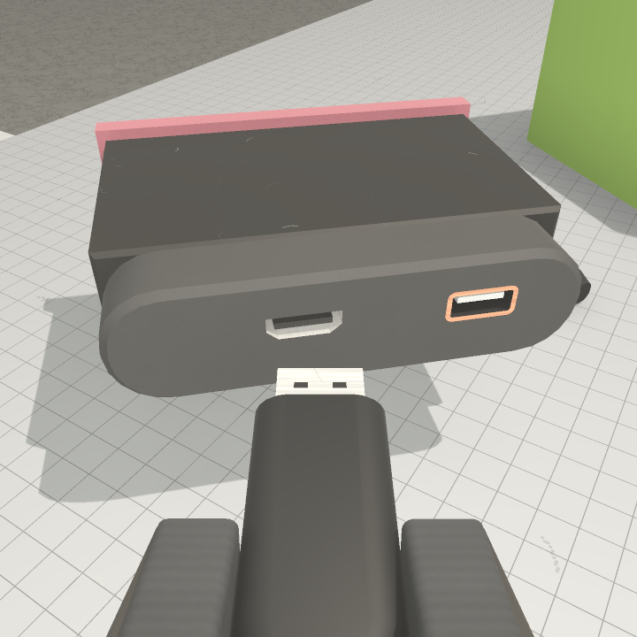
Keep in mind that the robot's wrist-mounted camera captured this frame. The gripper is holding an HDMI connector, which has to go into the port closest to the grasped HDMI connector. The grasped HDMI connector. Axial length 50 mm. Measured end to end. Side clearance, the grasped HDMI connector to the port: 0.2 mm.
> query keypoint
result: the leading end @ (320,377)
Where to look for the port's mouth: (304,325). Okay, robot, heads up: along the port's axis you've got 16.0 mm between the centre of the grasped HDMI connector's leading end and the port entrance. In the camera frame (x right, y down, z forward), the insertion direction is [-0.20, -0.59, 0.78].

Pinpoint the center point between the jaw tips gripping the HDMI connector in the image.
(320,559)
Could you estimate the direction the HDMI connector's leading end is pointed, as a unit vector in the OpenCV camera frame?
[0.00, -0.61, 0.79]
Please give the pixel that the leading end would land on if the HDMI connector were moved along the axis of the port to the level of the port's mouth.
(303,320)
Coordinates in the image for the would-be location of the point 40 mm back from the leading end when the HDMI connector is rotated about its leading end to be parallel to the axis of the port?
(387,599)
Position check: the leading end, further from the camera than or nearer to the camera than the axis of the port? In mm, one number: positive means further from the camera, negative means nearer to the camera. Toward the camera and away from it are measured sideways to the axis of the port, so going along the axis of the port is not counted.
-1.3
